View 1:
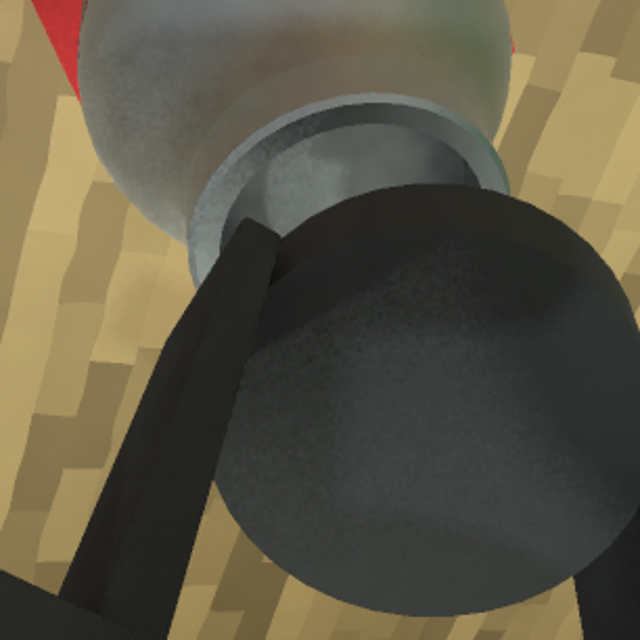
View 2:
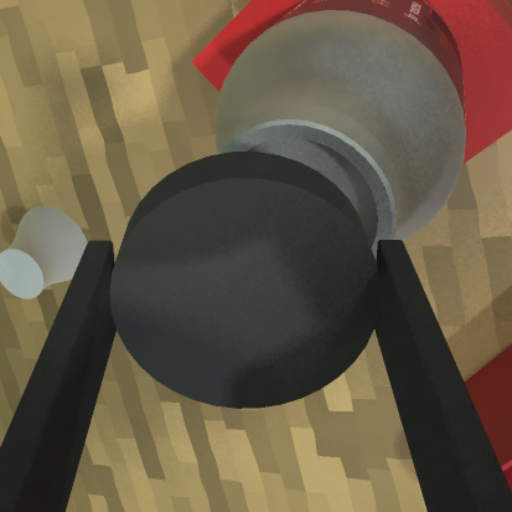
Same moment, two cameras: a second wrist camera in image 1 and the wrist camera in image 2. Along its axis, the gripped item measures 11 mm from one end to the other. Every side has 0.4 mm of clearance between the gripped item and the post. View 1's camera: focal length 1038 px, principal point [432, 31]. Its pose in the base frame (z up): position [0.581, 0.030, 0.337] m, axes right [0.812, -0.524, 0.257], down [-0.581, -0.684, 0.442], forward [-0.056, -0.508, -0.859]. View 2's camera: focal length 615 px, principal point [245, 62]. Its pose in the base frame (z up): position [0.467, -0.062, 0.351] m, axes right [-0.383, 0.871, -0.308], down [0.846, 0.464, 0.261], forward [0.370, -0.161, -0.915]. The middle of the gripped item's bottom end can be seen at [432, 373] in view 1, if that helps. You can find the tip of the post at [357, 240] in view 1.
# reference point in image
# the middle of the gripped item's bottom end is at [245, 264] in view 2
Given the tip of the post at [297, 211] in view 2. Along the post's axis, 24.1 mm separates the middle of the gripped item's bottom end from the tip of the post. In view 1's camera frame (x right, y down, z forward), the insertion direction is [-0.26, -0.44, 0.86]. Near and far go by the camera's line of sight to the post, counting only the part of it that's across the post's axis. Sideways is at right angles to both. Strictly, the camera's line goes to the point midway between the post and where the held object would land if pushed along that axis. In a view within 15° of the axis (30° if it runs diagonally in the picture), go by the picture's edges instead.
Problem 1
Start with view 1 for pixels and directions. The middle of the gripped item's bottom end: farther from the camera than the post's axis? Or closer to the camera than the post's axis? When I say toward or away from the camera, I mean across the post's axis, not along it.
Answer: Farther

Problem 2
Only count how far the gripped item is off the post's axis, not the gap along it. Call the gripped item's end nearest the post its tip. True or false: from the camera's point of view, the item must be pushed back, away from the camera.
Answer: False

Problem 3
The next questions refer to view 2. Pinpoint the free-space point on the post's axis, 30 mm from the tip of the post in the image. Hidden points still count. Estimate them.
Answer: [262, 285]

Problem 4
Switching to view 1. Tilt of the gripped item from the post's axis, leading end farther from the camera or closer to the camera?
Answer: Farther

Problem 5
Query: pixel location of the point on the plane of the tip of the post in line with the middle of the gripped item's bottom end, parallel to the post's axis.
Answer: [389, 251]

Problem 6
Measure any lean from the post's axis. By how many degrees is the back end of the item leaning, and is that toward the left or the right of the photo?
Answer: 12°, toward the left.

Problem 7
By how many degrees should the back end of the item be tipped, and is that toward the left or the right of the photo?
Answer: 12°, toward the right.

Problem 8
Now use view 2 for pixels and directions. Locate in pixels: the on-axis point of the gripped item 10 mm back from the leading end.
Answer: [245, 295]

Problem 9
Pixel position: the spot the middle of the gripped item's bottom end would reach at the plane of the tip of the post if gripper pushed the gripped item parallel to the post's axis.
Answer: [275, 208]

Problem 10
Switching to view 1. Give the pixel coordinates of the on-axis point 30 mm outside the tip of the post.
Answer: [407, 400]

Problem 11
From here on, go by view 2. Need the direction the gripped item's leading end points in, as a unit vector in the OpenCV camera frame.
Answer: [0.00, -0.29, 0.96]

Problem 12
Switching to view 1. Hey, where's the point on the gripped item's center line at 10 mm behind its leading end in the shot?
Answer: [432, 427]

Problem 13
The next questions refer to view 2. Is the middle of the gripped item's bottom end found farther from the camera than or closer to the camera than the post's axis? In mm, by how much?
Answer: 2.2 mm farther

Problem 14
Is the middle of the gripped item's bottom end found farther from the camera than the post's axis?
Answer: Yes
